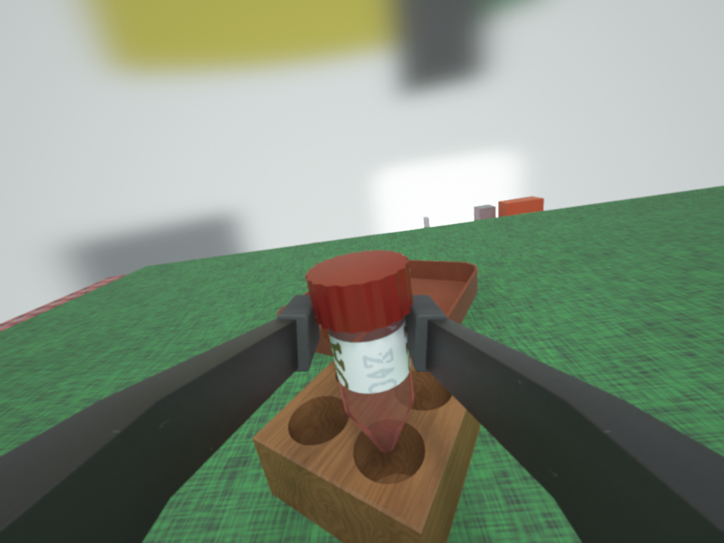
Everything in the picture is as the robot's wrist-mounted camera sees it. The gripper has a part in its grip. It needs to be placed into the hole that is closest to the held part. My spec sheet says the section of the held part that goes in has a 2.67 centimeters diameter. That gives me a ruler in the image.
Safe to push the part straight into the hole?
Yes. It's lined up and straight, so guide it straight in.
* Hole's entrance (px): x=388, y=448
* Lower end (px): x=386, y=444
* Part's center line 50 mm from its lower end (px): x=368, y=338
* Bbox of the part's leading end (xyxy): [378, 437, 394, 452]
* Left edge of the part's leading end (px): x=378, y=446
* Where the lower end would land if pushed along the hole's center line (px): x=386, y=447
